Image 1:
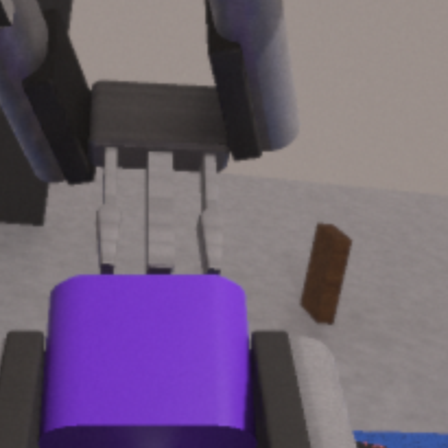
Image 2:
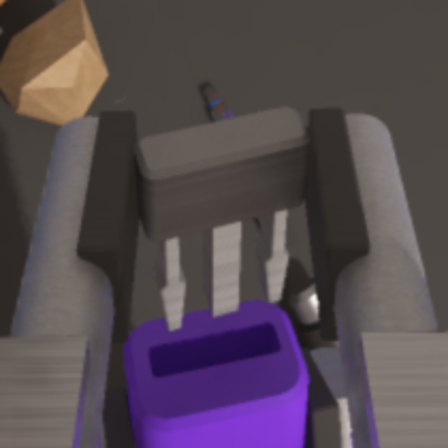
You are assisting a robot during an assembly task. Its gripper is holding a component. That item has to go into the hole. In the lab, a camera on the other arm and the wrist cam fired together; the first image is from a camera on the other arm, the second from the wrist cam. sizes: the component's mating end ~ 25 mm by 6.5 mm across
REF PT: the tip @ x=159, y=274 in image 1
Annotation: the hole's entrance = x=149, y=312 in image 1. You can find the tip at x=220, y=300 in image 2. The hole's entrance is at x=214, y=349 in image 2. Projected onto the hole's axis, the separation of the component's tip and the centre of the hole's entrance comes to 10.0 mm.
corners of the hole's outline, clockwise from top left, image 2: x=146, y=347, x=272, y=321, x=283, y=351, x=152, y=379
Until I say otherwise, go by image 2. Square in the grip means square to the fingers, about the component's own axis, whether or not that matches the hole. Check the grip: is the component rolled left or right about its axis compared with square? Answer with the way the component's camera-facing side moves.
right
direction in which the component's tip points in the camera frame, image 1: [0.00, 0.84, -0.55]
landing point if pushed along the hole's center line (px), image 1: x=160, y=321
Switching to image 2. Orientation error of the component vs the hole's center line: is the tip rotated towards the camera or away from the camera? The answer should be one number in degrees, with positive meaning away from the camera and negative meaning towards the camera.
4
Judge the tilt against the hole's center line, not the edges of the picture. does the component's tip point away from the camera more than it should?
yes
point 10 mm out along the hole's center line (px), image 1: x=149, y=265
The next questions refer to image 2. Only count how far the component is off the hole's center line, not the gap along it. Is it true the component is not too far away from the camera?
No
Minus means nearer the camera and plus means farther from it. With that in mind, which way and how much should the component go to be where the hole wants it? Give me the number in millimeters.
-3.3 mm
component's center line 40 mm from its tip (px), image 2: x=222, y=154
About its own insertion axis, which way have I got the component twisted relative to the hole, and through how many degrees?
Counterclockwise, through 5 degrees.
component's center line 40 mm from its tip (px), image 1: x=158, y=109
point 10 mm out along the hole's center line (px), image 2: x=214, y=315
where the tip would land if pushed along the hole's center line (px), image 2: x=220, y=334
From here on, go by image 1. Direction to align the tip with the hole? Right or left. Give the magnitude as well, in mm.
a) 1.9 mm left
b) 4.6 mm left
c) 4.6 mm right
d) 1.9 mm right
a
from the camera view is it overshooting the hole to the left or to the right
to the right
